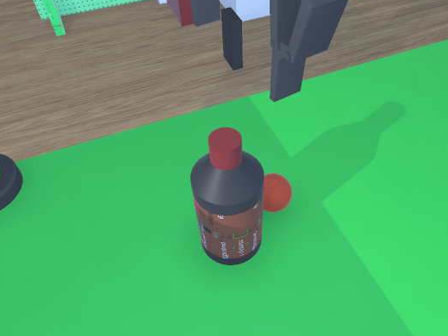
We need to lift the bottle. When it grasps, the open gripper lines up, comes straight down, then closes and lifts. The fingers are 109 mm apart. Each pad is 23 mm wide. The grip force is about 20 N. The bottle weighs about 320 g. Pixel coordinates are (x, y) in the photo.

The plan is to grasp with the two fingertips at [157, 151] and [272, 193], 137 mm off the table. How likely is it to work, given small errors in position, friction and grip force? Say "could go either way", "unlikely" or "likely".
unlikely
